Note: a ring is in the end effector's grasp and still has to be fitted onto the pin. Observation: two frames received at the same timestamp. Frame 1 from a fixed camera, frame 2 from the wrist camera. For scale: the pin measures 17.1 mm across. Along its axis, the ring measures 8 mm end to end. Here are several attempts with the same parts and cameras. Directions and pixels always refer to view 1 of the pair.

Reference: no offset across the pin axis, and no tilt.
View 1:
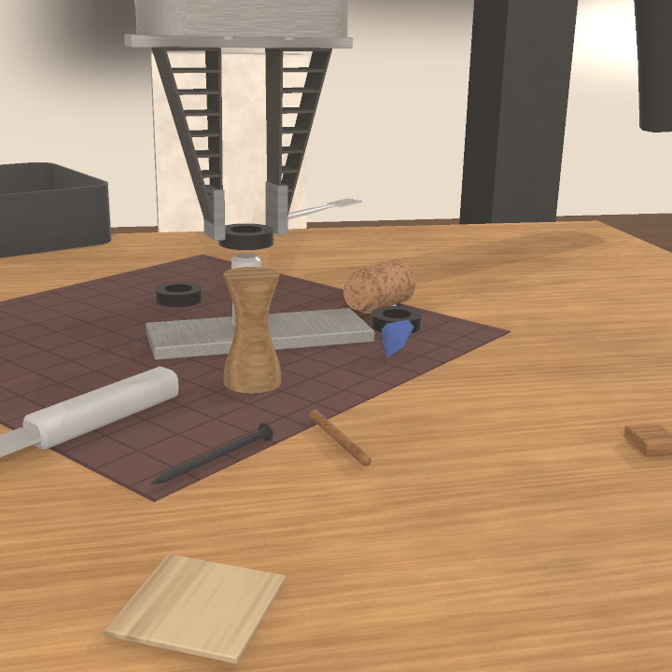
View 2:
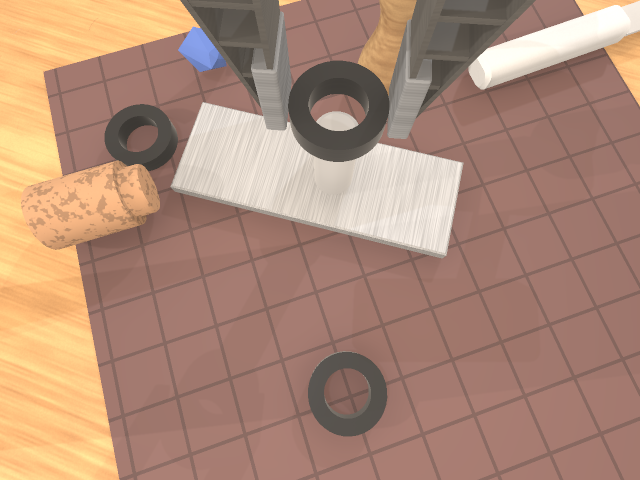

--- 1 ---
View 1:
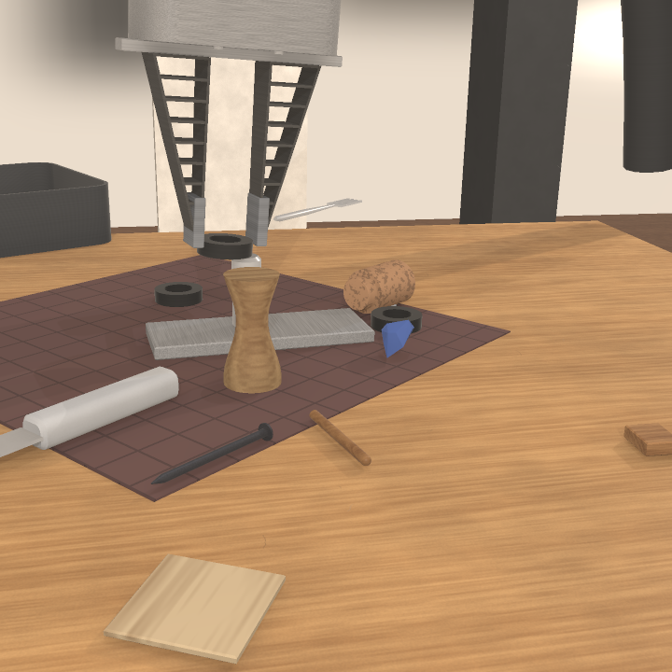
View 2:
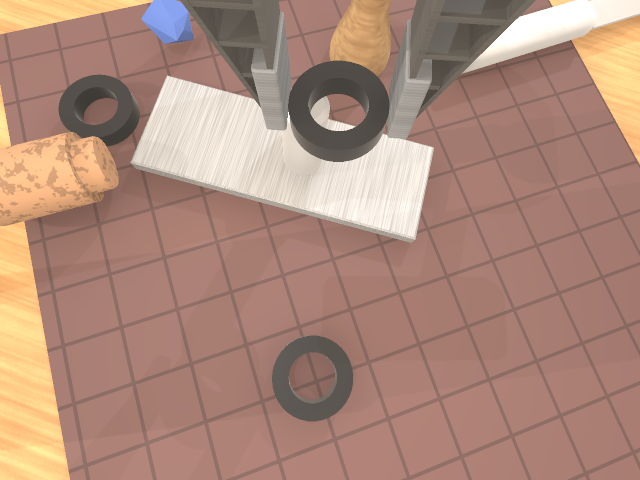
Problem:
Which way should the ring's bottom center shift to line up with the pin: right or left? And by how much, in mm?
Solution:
12.4 mm right

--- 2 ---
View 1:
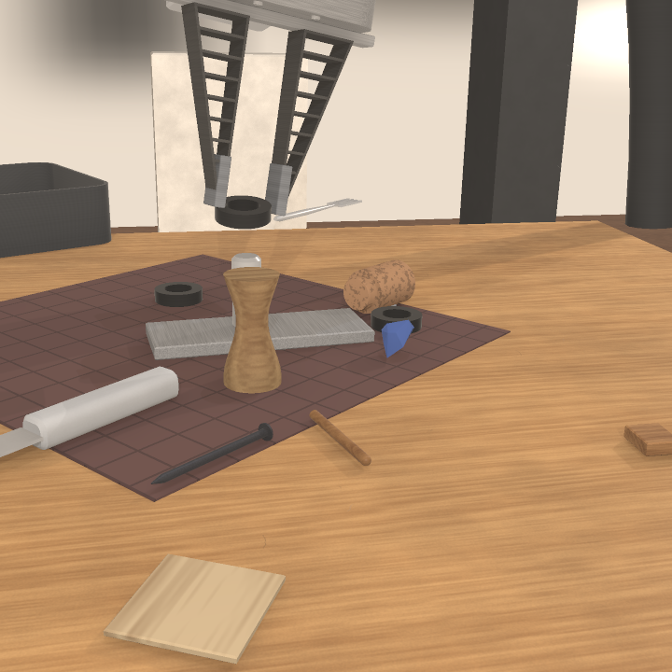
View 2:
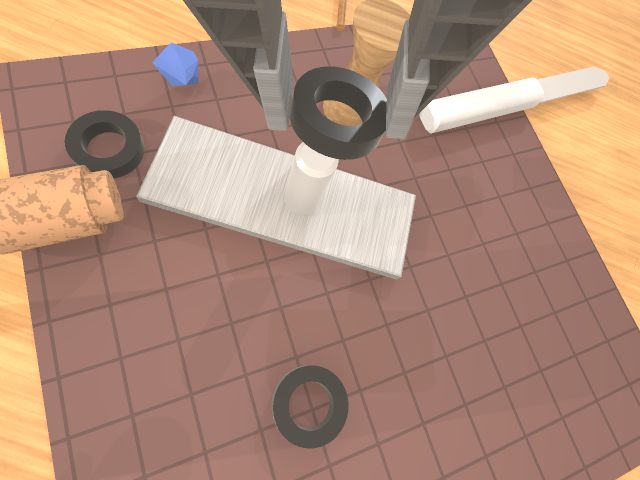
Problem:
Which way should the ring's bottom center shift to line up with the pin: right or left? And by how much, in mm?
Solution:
1.6 mm right
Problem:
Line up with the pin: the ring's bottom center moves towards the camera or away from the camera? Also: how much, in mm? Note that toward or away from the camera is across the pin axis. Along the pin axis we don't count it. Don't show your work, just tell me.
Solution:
1.3 mm away

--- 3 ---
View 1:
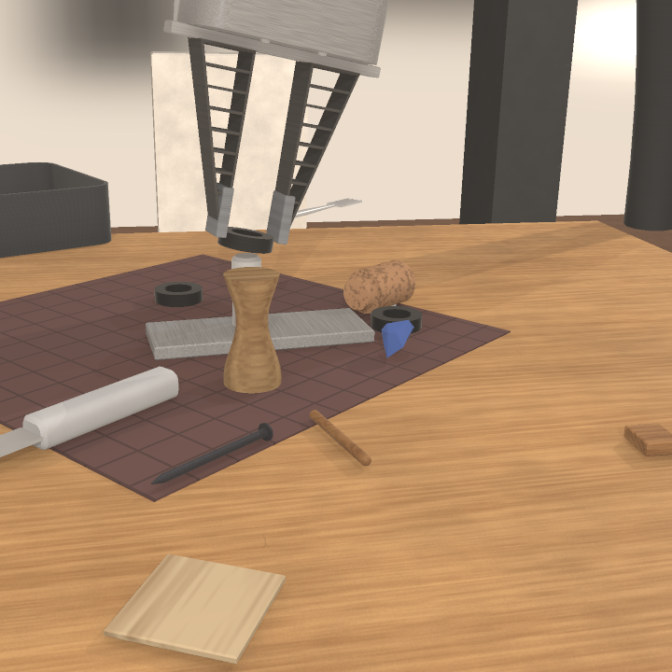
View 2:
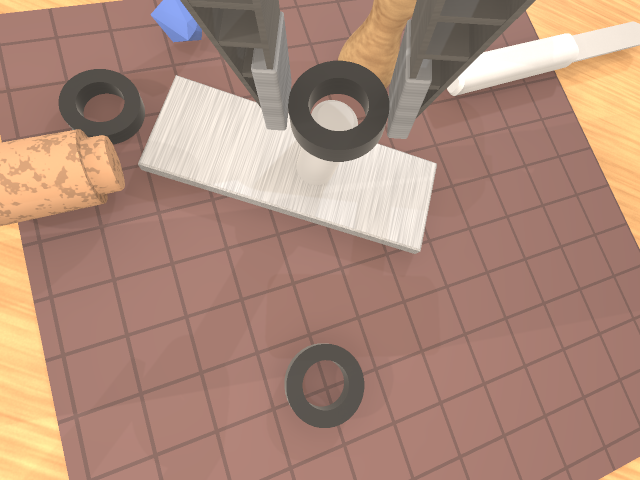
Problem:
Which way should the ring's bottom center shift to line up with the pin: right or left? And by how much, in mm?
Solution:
0.8 mm right
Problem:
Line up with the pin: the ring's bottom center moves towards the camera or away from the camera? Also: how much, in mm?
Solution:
2.5 mm towards

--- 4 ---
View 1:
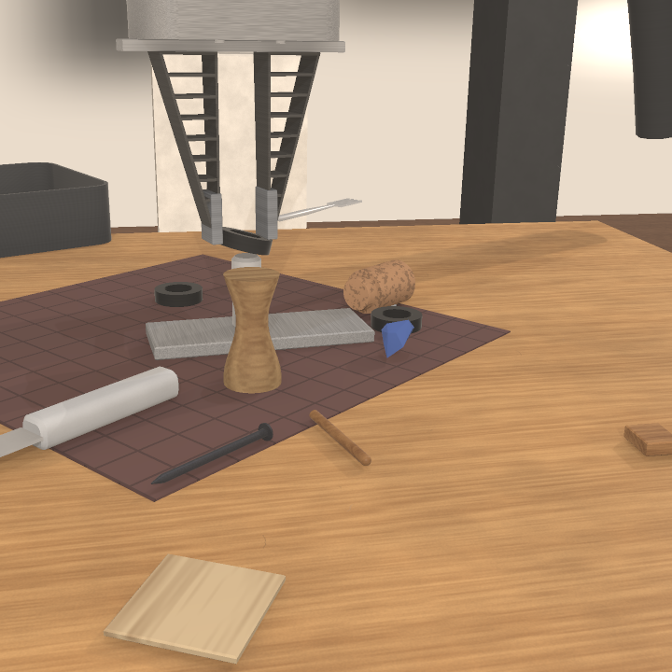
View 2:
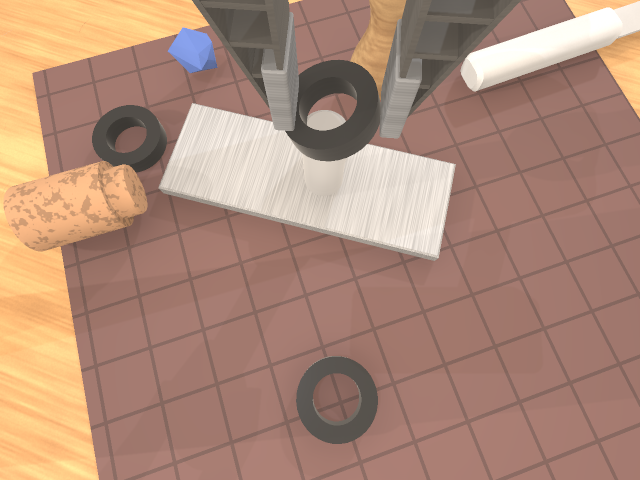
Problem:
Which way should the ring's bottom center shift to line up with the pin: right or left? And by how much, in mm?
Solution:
2.3 mm right
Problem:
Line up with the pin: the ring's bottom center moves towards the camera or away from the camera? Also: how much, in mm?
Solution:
1.9 mm away

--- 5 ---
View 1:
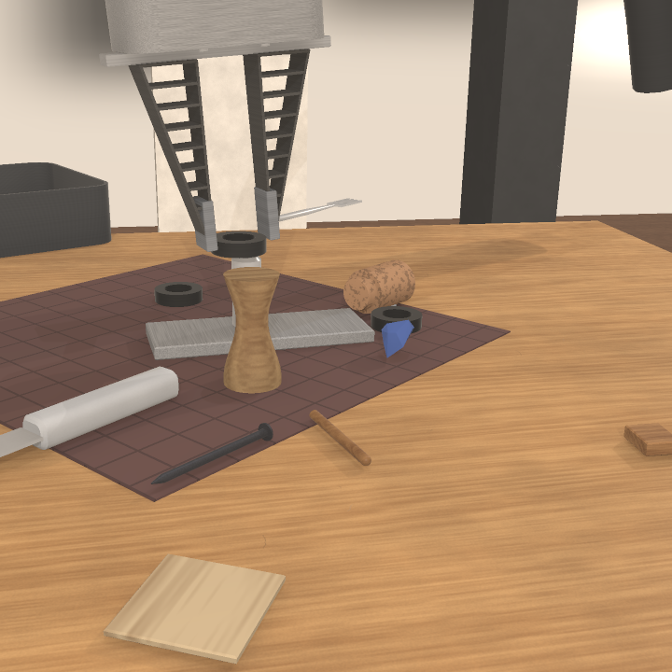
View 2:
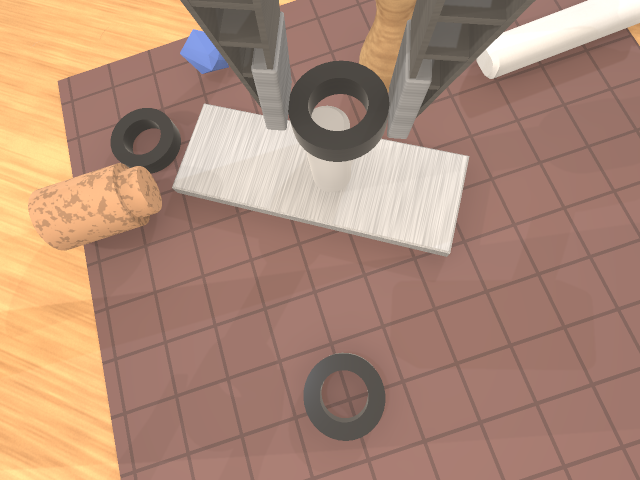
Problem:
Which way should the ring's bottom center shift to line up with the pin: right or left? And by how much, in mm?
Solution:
4.4 mm right
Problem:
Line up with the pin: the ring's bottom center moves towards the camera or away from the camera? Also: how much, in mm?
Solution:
2.2 mm away
